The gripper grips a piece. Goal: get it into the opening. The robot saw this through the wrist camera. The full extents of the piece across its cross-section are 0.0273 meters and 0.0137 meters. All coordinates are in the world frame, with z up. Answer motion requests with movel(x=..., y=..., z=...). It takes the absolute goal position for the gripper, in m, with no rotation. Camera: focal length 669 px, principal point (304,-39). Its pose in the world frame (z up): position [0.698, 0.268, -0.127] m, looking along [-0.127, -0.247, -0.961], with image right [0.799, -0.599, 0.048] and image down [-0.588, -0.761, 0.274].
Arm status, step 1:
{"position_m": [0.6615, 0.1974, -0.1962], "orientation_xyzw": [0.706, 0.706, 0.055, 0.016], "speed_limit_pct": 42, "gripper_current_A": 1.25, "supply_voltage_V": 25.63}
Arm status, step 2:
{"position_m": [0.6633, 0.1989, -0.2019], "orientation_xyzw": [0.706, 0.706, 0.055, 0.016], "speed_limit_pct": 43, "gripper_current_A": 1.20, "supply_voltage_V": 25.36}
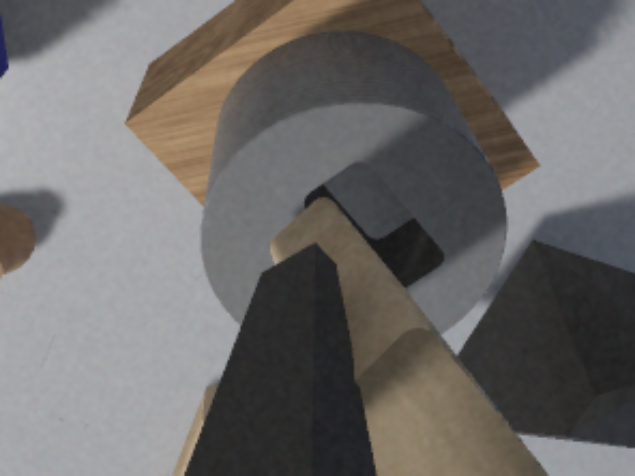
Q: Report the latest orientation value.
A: [0.706, 0.706, 0.055, 0.016]
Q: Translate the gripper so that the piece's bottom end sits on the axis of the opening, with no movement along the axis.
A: movel(x=0.6714, y=0.1994, z=-0.2019)
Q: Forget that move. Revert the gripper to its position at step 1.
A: movel(x=0.6615, y=0.1974, z=-0.1962)
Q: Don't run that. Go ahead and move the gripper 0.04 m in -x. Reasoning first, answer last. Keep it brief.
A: Now at [0.6633, 0.1989, -0.2019]
Move by [-0.0400, 0.0000, 0.0000]
x: 0.6633 - 0.0400 = 0.6233
y: 0.1989 + 0.0000 = 0.1989
z: -0.2019 + 0.0000 = -0.2019
Answer: movel(x=0.6233, y=0.1989, z=-0.2019)
